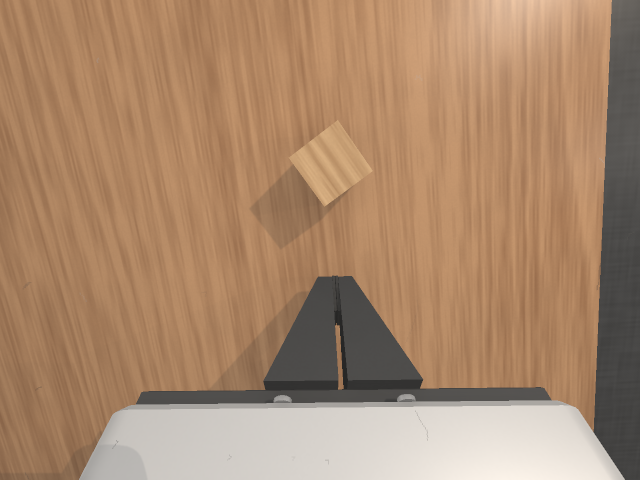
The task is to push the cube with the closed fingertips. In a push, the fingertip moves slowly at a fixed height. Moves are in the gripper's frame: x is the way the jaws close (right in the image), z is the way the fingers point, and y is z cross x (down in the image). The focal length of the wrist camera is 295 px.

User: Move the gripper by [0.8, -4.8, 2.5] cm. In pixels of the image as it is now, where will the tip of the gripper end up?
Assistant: [353, 156]

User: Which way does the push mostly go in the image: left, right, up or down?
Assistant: up

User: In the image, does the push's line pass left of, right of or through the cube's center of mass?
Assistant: Right of it

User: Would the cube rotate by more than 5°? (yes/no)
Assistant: yes
